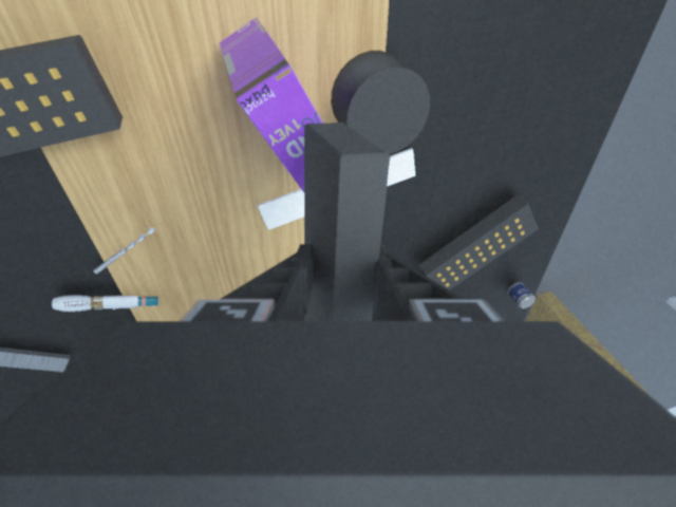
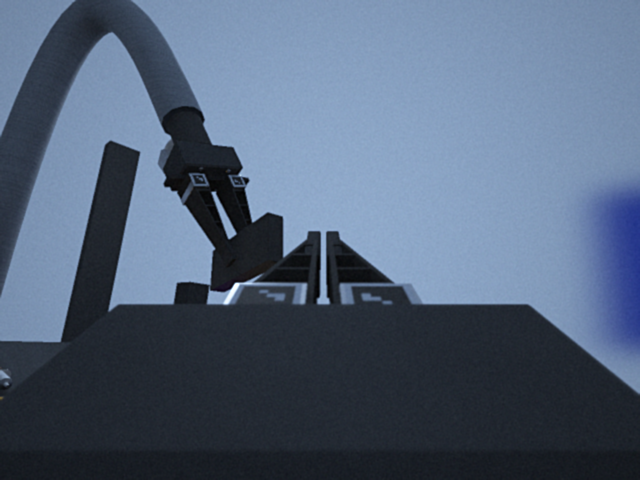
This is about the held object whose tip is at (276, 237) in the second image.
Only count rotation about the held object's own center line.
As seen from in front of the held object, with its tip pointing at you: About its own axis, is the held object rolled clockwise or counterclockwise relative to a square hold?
clockwise
